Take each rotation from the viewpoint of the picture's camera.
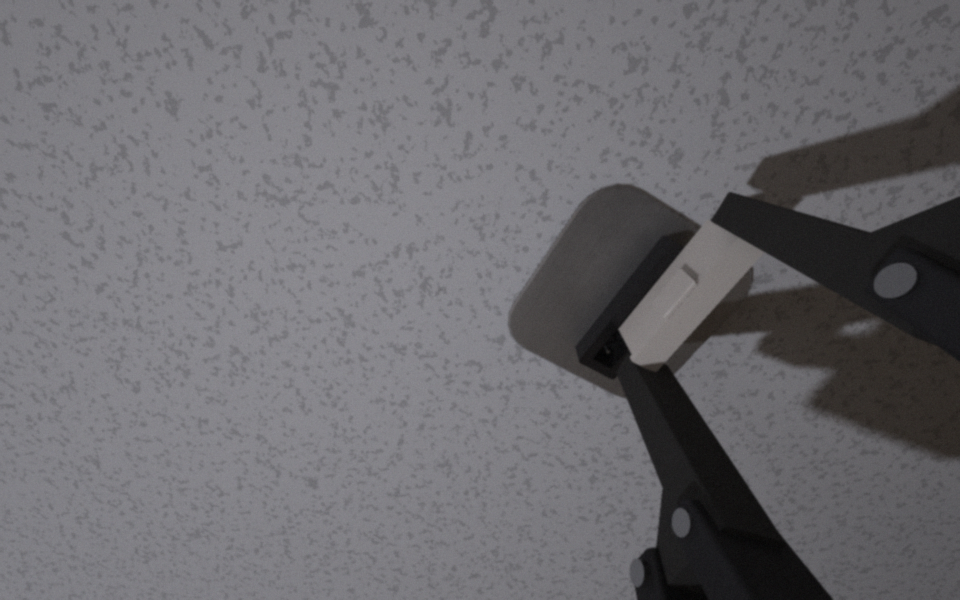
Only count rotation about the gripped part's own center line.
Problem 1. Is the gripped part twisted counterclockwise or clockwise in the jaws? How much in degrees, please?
Clockwise, 9 deg
